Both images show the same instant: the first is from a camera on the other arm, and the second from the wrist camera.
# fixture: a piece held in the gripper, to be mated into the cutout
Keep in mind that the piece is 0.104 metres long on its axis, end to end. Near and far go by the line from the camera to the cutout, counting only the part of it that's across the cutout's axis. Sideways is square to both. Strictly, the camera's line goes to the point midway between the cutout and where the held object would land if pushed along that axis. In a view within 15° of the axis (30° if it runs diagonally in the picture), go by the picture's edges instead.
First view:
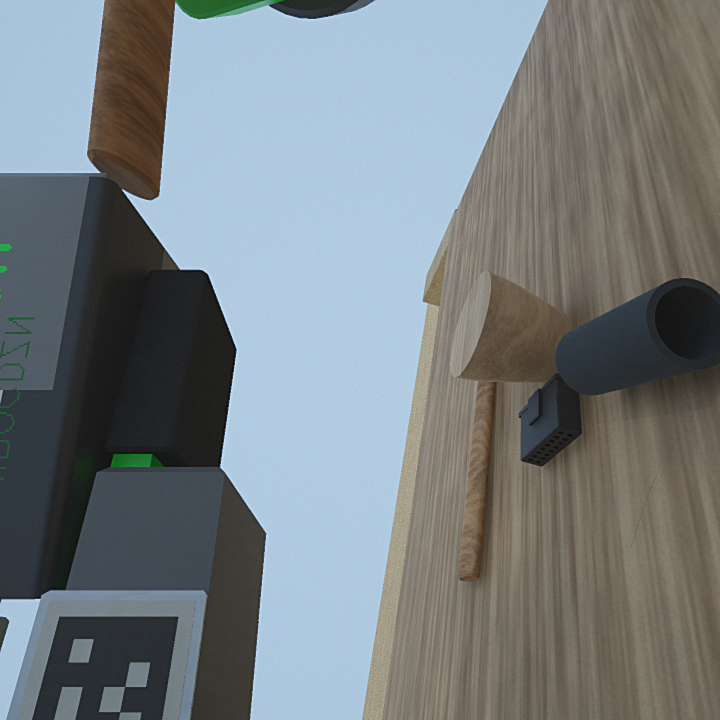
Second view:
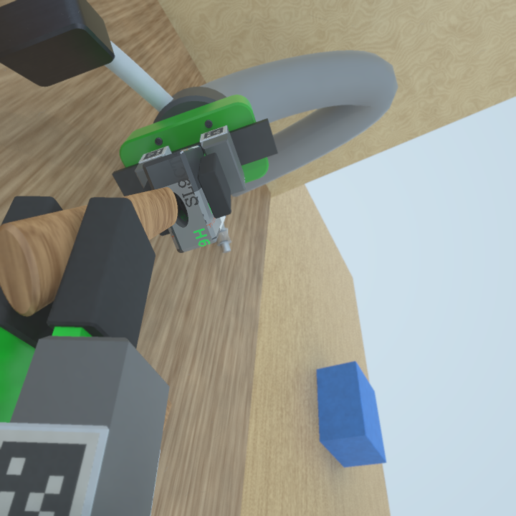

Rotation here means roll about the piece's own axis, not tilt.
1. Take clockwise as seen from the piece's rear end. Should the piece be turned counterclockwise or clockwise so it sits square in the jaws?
Clockwise
